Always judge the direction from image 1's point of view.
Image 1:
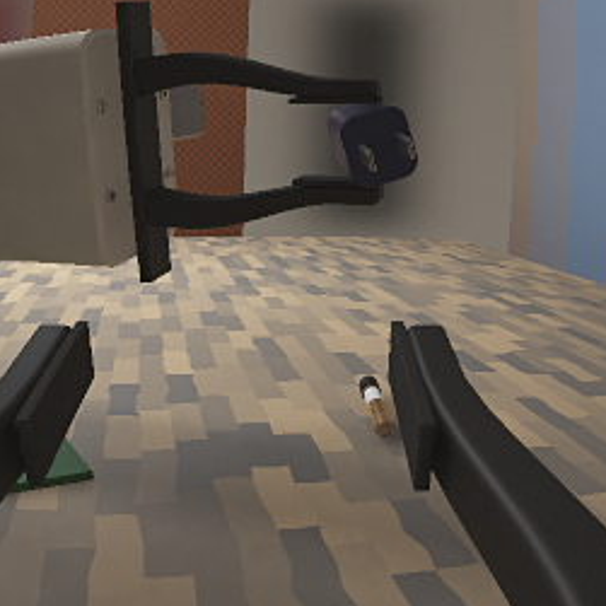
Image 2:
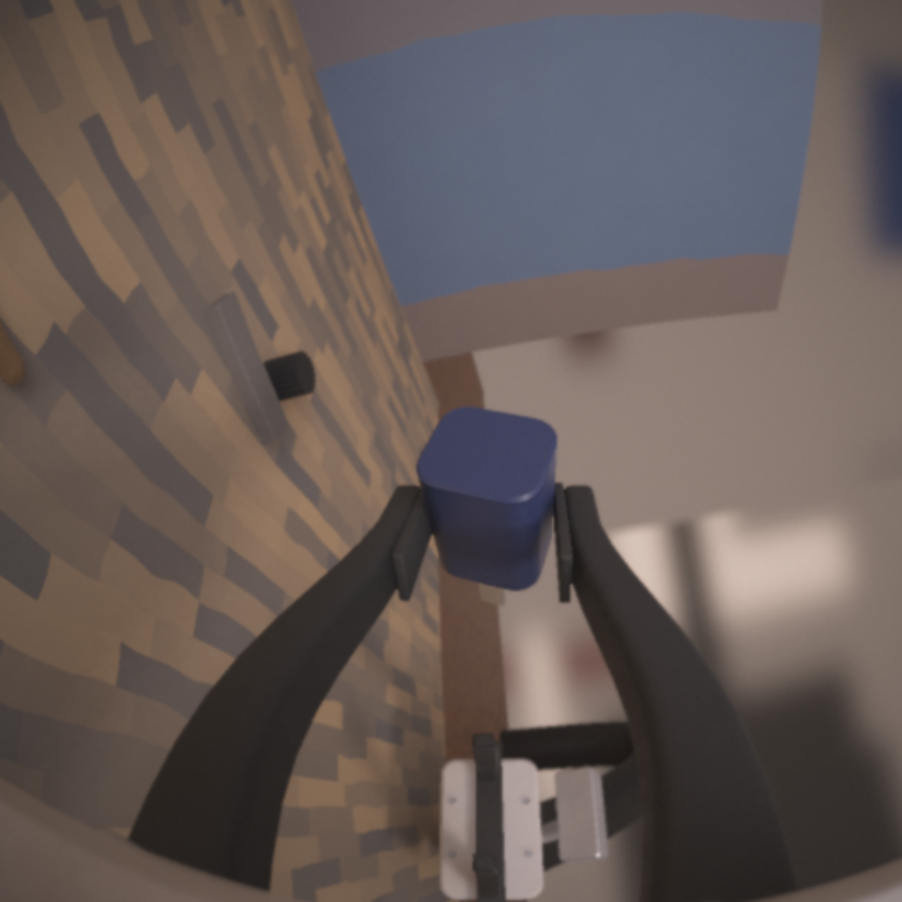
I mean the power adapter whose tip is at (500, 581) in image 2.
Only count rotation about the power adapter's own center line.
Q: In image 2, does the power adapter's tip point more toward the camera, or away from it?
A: Away
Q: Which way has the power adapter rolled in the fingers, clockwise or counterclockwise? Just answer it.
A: Counterclockwise
